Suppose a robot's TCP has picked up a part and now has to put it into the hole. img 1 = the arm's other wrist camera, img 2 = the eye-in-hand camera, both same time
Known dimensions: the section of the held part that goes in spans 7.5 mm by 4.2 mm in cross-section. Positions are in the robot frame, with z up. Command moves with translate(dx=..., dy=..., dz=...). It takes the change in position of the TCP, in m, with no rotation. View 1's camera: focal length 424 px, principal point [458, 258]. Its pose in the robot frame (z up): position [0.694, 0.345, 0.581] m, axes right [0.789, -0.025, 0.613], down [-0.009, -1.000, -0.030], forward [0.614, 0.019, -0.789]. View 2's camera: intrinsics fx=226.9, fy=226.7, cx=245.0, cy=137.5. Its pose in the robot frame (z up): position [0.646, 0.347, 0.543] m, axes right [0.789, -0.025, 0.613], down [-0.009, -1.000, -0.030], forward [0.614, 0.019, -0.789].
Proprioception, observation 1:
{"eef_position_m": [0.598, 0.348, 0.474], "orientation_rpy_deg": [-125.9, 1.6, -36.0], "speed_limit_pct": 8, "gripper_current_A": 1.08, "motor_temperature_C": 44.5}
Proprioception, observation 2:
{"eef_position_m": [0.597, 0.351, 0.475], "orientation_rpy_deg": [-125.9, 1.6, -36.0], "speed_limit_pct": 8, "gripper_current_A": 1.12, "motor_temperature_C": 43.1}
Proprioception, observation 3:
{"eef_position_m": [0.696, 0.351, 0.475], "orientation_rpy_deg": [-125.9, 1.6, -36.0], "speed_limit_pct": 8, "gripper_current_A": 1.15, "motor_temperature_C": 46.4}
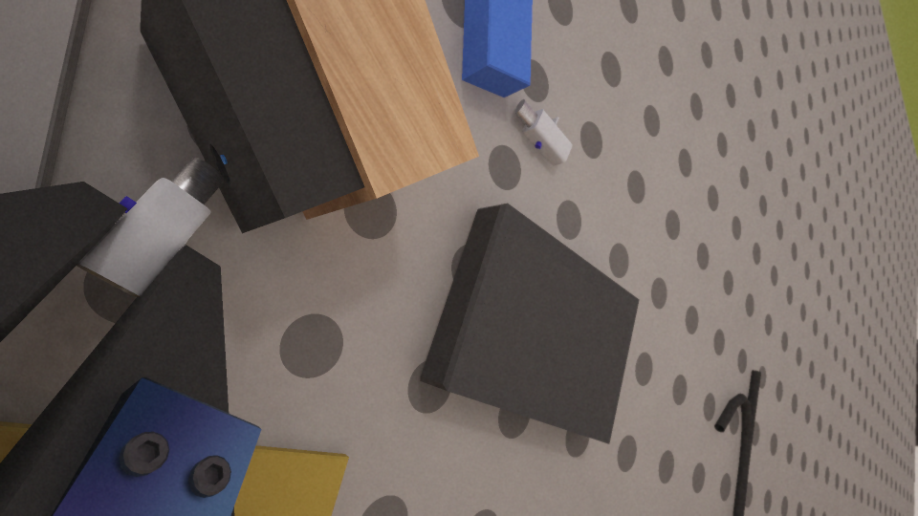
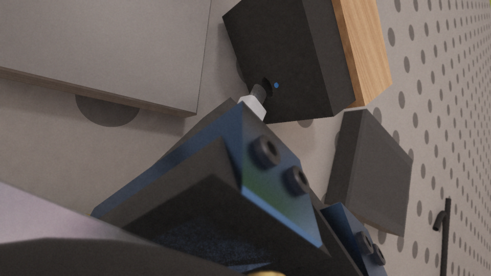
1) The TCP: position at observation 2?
[0.597, 0.351, 0.475]
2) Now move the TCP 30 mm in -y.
translate(dx=0.000, dy=-0.030, dz=0.000)
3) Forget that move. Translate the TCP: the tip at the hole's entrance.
translate(dx=0.002, dy=0.001, dz=0.002)
